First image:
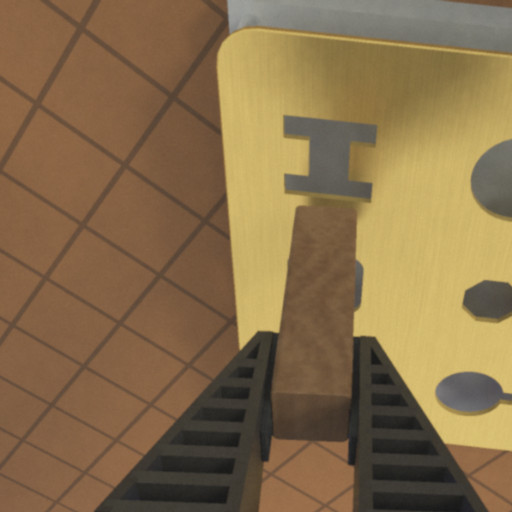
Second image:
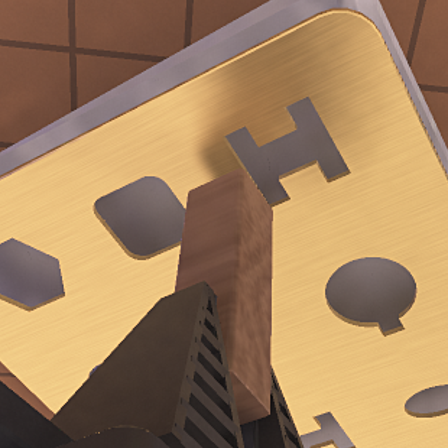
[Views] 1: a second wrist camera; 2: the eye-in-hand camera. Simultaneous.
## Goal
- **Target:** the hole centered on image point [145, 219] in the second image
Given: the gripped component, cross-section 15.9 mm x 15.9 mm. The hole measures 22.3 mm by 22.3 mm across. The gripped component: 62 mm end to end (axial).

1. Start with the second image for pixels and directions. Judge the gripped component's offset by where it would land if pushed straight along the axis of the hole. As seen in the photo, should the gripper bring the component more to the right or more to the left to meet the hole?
It should bring it more to the left.
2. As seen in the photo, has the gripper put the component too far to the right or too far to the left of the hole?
It has put it too far to the right.
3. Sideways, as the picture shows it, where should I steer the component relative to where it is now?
Further left
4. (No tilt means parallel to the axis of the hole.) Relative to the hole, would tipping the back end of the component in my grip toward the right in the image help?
No
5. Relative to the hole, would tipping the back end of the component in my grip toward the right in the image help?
No
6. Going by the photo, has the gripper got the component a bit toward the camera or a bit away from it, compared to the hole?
A bit toward the camera, 17.3 mm.
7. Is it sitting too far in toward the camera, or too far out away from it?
Too far in toward the camera
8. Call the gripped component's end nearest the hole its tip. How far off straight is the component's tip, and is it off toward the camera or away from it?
4°, toward the camera
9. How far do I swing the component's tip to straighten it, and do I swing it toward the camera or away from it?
4°, away from the camera
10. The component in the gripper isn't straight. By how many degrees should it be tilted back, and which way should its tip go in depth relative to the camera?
4°, tip away from the camera
